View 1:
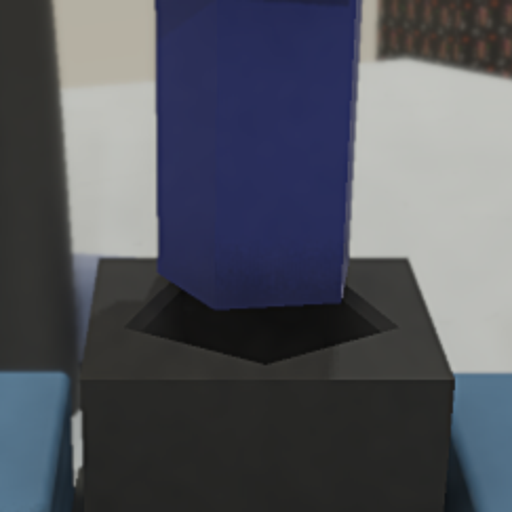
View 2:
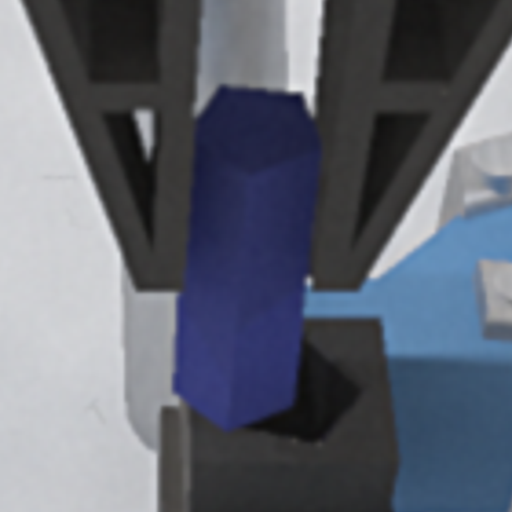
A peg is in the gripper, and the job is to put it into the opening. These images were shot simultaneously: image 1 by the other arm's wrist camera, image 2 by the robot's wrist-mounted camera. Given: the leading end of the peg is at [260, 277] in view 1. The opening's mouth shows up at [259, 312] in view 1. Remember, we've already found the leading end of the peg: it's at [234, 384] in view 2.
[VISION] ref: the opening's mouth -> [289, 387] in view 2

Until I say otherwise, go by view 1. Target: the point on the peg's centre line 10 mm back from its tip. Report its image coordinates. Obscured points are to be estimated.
[265, 52]

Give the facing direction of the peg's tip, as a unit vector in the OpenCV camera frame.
[0.00, 0.86, 0.51]

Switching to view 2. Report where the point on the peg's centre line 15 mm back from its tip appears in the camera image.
[246, 237]

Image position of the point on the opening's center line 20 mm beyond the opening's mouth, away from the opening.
[313, 186]

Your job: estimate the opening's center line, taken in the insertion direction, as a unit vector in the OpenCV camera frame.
[-0.01, 0.58, 0.81]

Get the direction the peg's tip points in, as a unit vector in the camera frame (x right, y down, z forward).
[-0.01, 0.58, 0.81]

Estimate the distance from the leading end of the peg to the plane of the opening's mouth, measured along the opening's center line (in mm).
0.2 mm

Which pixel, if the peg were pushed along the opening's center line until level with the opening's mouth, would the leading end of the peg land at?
[233, 385]

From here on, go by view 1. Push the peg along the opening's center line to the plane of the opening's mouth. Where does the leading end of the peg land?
[260, 280]

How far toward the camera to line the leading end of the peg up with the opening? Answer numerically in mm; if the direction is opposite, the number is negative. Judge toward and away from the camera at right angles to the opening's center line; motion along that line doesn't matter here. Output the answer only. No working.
+4.2

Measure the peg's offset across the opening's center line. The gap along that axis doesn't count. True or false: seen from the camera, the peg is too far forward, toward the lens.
False

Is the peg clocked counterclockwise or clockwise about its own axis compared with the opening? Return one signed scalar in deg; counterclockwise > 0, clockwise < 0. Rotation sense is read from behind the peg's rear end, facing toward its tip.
-27

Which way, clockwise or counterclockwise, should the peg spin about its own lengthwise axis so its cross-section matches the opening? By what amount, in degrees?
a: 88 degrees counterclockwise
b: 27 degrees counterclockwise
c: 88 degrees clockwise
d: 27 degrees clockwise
b

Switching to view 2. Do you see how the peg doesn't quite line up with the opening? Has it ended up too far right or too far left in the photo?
It's ended up too far left.

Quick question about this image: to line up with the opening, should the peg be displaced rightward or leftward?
It should be displaced rightward.

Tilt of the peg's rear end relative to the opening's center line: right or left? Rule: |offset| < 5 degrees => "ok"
ok
